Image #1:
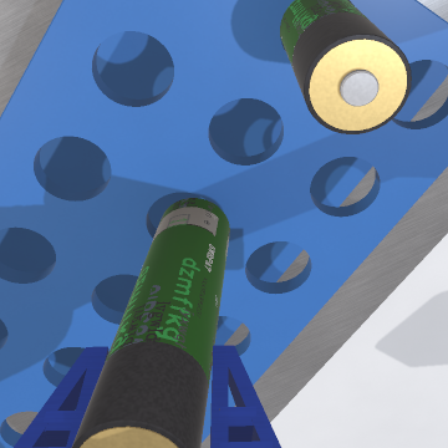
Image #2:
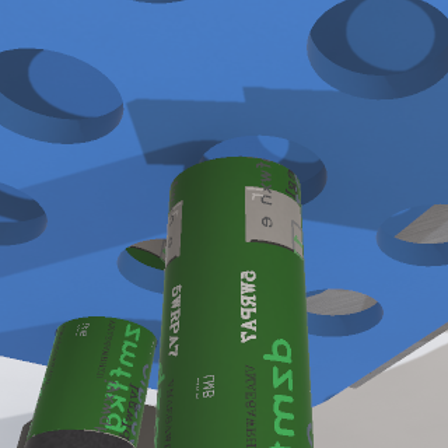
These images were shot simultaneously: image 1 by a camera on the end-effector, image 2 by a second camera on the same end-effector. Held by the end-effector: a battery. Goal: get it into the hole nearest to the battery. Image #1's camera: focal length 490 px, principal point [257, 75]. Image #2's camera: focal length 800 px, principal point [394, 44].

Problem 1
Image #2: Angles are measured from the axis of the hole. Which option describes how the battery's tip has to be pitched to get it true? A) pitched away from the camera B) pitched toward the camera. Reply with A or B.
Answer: A
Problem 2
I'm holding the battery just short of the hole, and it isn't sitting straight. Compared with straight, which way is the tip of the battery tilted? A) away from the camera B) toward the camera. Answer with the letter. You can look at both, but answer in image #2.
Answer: B
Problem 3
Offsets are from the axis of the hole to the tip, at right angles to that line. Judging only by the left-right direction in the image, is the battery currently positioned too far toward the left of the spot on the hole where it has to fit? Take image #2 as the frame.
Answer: Yes
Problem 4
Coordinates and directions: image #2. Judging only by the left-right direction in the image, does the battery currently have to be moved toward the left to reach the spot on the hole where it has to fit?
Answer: No
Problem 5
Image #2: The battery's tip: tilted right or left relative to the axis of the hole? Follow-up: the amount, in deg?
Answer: left, 6°
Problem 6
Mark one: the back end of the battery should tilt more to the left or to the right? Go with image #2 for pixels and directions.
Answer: left
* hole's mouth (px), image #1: [181, 222]
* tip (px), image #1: [195, 228]
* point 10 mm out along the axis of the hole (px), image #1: [179, 244]
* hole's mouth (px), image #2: [262, 175]
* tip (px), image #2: [236, 188]
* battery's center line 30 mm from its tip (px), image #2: [235, 376]
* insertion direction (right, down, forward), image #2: [-0.03, -0.71, 0.71]
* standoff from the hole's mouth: 0.3 cm
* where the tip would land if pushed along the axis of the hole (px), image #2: [237, 174]
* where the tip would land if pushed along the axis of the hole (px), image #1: [195, 222]
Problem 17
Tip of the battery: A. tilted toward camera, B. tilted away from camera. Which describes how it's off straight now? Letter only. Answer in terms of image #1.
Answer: B
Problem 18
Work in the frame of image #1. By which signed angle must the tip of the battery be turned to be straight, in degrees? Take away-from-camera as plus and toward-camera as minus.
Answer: -6°
